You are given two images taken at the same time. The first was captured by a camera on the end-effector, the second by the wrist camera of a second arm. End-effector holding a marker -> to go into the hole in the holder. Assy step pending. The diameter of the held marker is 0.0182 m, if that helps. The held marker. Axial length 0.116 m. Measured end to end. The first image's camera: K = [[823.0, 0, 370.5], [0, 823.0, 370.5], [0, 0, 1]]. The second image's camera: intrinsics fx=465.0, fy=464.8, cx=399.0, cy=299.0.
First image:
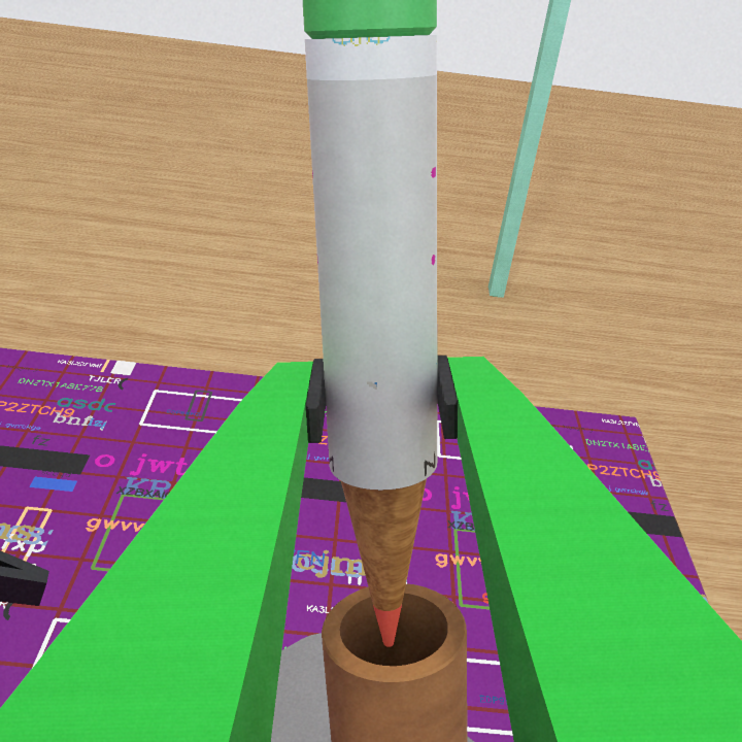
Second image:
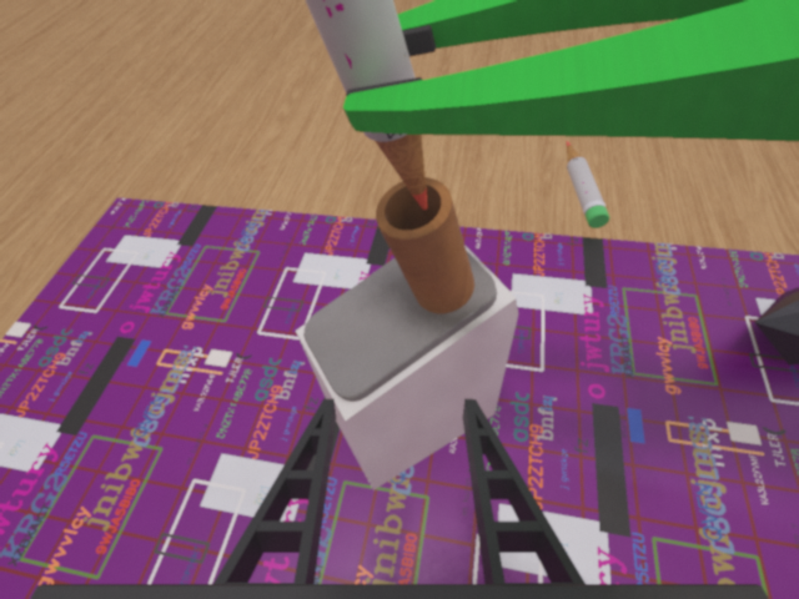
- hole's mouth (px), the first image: (393,627)
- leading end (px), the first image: (388,643)
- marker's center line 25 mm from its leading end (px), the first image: (385,529)
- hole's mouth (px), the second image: (412,206)
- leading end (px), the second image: (424,207)
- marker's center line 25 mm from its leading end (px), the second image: (405,153)
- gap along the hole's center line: 0 mm
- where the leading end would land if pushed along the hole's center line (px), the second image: (425,207)
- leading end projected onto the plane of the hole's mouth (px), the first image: (388,644)
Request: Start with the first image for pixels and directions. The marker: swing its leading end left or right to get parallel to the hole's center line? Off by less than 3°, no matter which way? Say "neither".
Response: neither
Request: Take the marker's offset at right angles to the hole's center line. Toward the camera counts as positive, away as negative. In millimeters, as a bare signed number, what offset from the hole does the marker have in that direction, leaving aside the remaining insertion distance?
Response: 5
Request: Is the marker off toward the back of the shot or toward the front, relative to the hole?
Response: Toward the front
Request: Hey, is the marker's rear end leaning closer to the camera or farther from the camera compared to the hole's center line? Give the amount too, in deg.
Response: 0°
